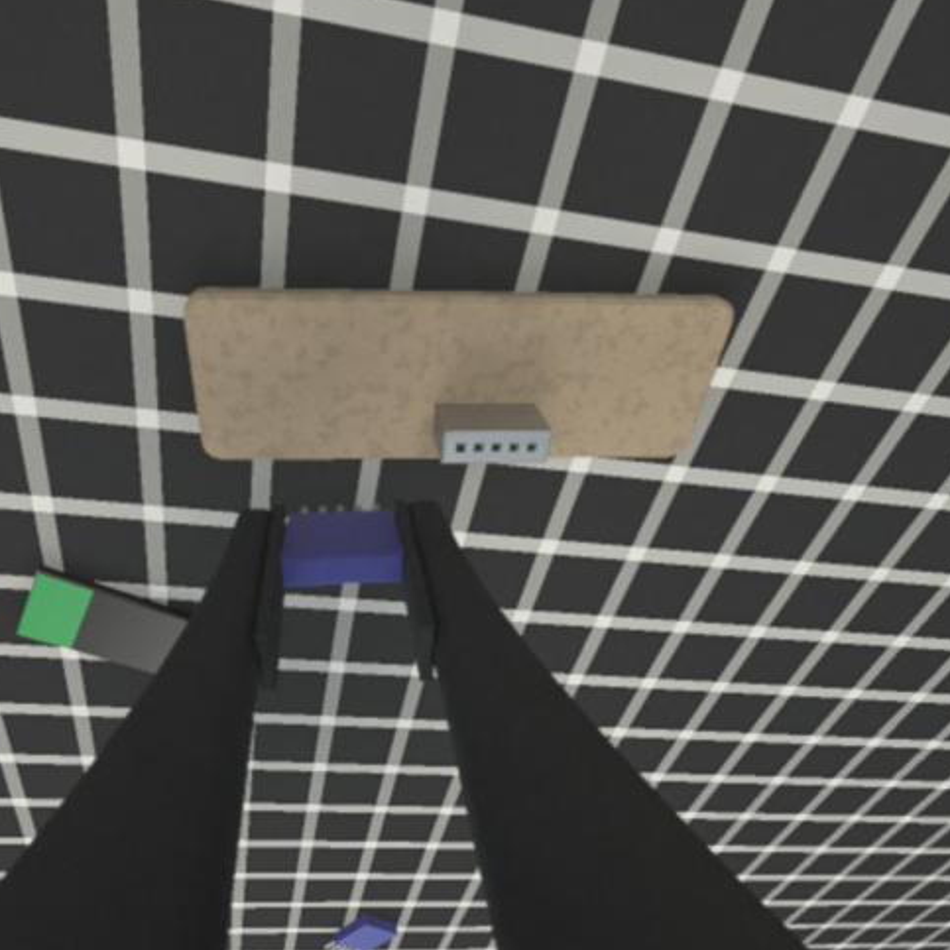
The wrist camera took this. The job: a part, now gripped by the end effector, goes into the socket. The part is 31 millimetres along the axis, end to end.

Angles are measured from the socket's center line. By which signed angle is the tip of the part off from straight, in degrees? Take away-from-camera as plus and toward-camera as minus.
+16°
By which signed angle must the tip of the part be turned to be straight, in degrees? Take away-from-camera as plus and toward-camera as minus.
-16°
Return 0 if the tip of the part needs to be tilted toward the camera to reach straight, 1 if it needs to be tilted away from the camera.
0
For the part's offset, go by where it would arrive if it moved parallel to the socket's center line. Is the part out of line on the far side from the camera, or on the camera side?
On the far side from the camera, 2.9 mm.
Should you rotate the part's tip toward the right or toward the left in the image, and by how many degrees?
Toward the right, 4°
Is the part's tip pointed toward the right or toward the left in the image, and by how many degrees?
Toward the left, 4°
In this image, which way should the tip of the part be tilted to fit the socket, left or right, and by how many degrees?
Right, 4 degrees
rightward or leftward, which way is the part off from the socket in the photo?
leftward
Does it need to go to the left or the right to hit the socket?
right
